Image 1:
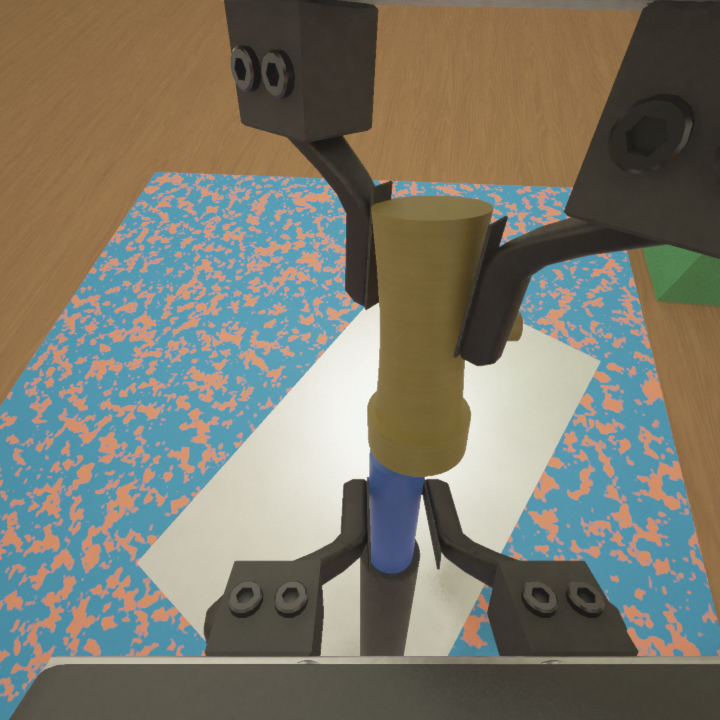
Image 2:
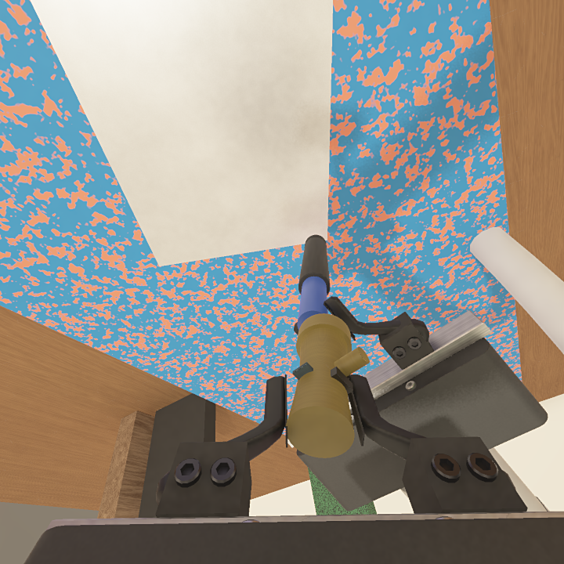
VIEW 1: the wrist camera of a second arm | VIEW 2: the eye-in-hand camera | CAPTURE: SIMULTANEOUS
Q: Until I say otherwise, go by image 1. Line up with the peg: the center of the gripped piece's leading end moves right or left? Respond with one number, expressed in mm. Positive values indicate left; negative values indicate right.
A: 4.0

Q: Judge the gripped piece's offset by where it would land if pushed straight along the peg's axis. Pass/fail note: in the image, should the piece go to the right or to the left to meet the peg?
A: To the left

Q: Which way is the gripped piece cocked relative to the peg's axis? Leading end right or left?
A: Right

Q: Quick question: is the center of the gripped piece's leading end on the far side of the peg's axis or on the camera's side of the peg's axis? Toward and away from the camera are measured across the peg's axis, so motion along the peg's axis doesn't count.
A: Camera's side

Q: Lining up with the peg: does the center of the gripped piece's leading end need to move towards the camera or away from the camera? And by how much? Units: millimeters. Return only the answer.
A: Away, 3.1 mm

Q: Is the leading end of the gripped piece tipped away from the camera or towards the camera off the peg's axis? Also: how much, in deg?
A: Towards, 1 deg

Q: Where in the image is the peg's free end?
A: (398, 453)

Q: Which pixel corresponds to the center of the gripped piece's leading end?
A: (416, 439)

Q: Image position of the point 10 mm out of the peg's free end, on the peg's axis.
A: (400, 424)

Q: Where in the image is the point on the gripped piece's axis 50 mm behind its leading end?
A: (430, 217)

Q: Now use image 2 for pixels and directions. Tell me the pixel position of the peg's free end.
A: (312, 324)

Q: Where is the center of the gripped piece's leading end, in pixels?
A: (324, 336)

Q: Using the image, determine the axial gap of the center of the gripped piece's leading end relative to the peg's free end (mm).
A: 9.0 mm

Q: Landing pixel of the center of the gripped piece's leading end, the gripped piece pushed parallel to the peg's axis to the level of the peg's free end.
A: (323, 326)

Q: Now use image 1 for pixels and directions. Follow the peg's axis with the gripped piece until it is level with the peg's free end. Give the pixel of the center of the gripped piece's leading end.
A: (413, 464)

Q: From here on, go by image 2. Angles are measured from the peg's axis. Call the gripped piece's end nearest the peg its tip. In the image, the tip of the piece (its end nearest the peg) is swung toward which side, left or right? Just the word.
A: right

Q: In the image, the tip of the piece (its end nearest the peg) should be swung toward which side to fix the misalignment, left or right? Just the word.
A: left
